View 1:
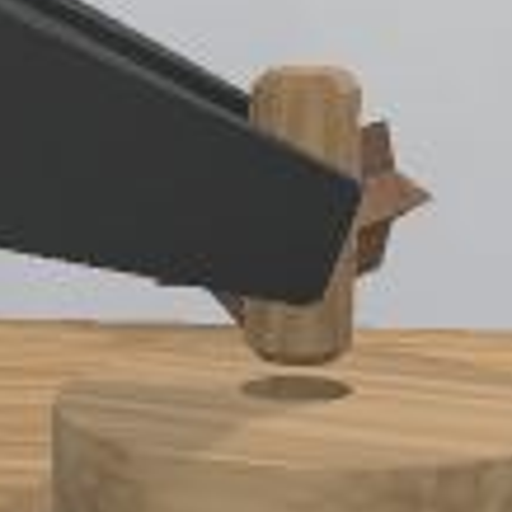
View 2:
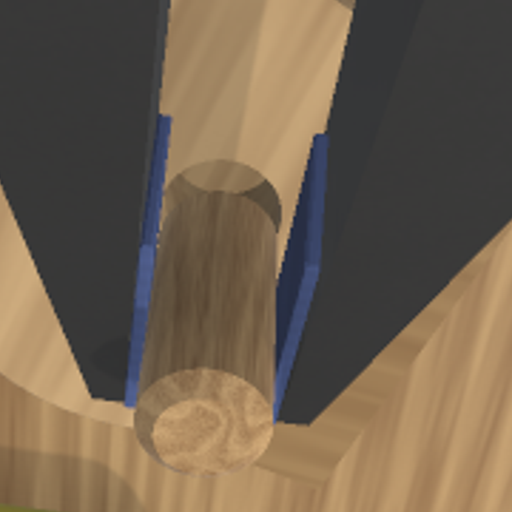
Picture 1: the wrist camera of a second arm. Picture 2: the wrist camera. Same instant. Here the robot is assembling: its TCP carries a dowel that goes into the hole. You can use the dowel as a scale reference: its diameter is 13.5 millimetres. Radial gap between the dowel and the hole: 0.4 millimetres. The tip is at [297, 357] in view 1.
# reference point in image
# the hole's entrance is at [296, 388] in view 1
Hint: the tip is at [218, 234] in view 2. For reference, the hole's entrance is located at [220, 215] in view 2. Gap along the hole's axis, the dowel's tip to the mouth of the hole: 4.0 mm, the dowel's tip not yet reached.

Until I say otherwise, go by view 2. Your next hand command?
It's lined up and straight, so guide it straight in.
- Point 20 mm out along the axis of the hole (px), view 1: [301, 233]
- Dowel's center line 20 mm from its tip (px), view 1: [302, 201]
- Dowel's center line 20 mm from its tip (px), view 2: [210, 337]
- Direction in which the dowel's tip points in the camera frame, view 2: [0.10, -0.69, 0.71]
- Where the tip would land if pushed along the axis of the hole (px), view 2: [220, 216]
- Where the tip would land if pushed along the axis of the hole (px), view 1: [296, 388]
